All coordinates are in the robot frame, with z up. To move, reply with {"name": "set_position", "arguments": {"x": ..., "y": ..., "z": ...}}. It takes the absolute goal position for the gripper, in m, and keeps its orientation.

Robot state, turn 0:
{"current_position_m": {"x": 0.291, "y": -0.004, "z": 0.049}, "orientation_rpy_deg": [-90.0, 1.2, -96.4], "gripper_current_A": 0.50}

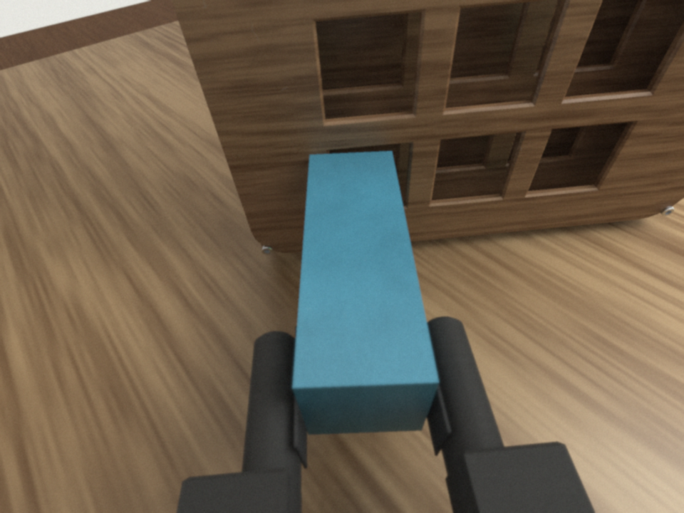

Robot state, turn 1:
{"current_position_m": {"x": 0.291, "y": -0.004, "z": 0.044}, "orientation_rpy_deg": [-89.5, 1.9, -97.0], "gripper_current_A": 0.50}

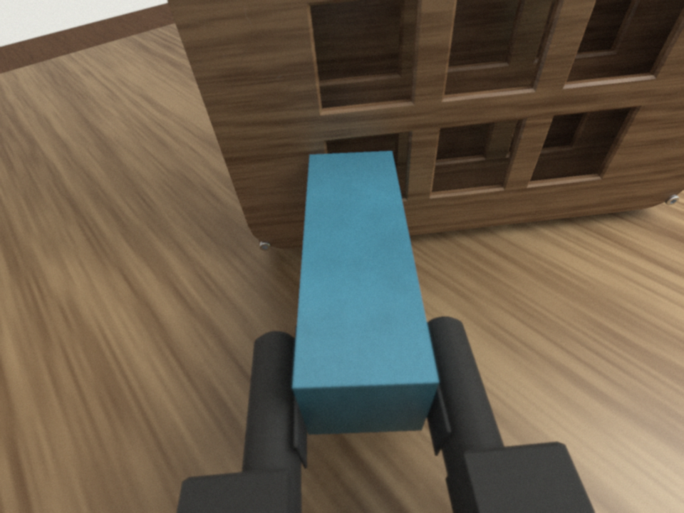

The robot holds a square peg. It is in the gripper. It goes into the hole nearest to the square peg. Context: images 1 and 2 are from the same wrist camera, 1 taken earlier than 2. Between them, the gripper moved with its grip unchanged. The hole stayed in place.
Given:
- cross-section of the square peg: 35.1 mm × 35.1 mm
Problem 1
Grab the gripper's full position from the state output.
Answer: {"x": 0.291, "y": -0.004, "z": 0.044}
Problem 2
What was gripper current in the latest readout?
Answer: 0.50 A
